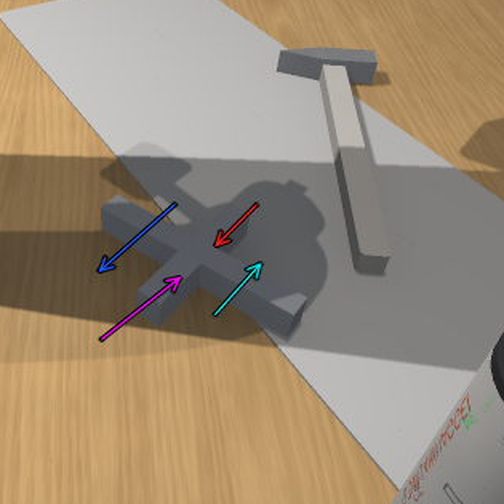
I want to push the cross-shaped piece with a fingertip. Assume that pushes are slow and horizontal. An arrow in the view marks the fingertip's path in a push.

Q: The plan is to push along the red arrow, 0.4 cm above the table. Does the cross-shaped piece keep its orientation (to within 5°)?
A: Yes.
